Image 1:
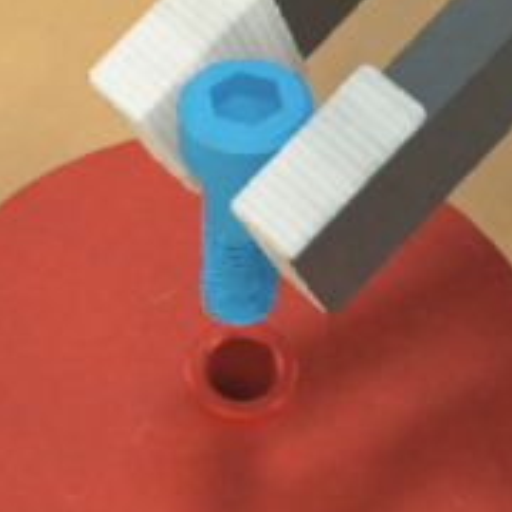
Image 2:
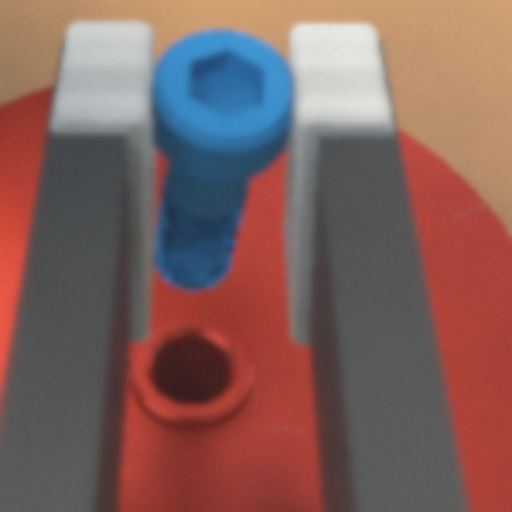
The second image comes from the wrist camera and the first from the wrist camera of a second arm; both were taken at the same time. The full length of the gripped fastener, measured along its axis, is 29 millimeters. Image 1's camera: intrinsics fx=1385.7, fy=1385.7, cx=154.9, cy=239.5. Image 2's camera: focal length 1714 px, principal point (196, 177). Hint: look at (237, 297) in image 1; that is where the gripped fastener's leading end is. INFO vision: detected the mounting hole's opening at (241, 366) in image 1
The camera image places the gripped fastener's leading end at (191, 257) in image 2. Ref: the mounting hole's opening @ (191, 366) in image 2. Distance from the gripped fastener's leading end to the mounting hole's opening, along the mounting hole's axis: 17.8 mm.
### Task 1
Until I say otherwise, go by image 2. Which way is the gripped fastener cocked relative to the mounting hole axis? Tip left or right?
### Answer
left
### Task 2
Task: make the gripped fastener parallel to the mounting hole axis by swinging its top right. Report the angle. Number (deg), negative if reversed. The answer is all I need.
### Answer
-4
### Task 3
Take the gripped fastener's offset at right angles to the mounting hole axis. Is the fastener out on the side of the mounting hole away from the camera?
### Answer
Yes
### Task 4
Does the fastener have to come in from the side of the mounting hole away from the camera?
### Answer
Yes
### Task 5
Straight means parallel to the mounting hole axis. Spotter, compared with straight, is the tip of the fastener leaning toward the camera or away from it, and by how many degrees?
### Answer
Away from the camera, 5°
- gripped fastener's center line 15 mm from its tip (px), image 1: (241, 203)
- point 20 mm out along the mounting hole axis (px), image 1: (243, 274)
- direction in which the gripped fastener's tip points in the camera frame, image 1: [0.02, 0.64, 0.76]
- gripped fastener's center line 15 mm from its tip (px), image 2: (208, 174)
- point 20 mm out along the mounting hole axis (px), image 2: (198, 256)
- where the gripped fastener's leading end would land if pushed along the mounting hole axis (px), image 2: (186, 354)
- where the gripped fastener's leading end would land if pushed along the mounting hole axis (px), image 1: (236, 376)
